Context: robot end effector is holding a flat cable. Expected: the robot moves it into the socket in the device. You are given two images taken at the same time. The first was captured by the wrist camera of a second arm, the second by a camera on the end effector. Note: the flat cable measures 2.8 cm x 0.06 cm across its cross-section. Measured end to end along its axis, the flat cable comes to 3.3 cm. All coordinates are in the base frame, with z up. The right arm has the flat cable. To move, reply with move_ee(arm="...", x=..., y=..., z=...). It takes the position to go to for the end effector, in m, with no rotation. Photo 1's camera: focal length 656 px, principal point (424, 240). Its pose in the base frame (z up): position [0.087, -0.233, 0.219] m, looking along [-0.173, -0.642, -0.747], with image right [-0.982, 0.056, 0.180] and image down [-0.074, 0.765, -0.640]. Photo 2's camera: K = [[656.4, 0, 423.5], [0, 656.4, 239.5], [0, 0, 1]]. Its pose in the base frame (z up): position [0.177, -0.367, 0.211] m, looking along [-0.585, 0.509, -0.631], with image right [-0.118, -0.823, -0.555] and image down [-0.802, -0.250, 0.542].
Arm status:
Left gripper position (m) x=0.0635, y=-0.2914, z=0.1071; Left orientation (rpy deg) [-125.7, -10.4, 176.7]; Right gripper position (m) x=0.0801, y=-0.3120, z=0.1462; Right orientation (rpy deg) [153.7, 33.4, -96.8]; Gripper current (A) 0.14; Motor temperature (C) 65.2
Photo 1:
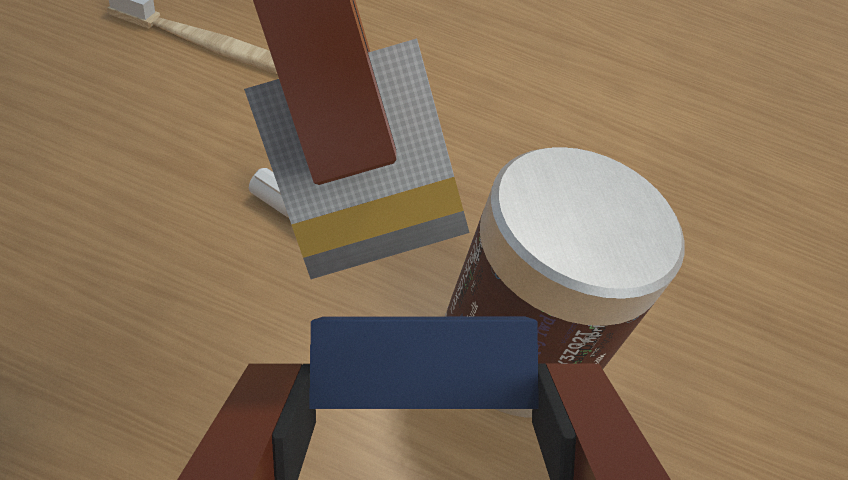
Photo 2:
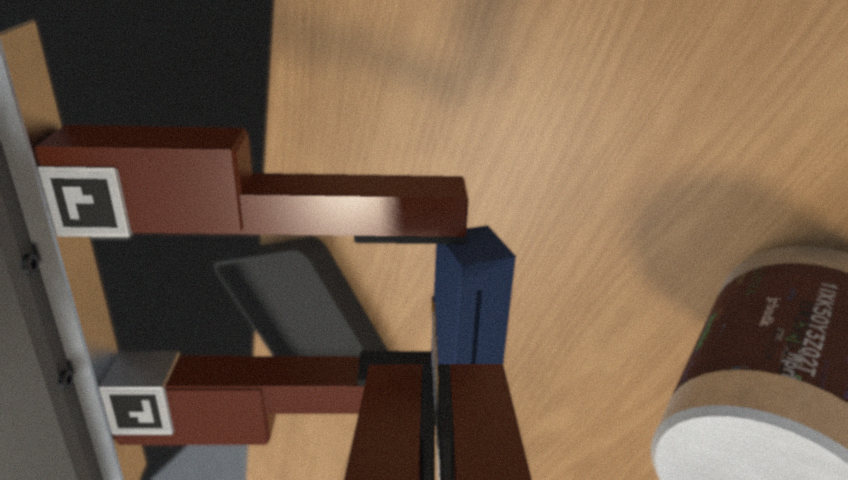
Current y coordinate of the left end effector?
-0.2914 m
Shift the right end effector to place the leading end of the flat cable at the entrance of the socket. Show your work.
Now at x=0.0801, y=-0.3120, z=0.1462
Move by x=-0.0103, y=0.0008, z=-0.0170
x: 0.0801 - 0.0103 = 0.0698
y: -0.3120 + 0.0008 = -0.3112
z: 0.1462 - 0.0170 = 0.1292
Final answer: move_ee(arm="right", x=0.0698, y=-0.3112, z=0.1292)
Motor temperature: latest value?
65.2 C
